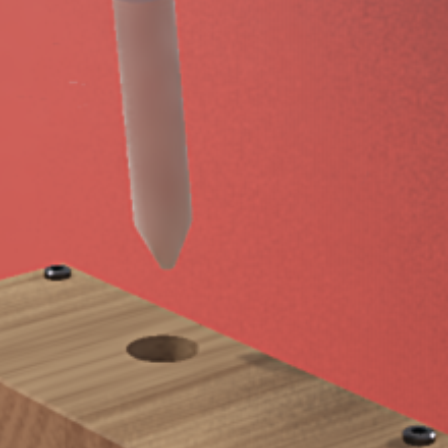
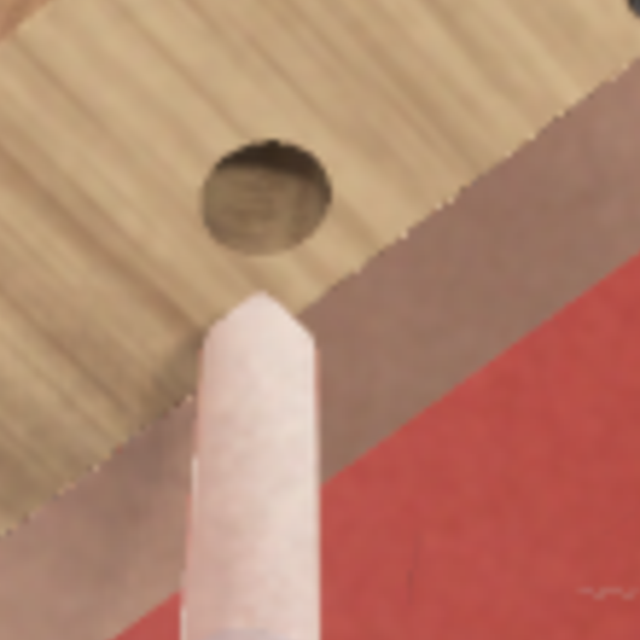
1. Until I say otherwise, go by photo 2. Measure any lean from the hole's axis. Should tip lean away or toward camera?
toward
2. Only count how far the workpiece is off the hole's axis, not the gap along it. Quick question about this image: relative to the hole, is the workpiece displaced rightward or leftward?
It's displaced leftward.
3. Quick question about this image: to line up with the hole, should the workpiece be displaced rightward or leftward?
It should be displaced rightward.
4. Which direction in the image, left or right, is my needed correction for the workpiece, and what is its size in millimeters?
Right, 3.1 mm
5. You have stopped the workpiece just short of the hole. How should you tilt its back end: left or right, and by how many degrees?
Right, 8°
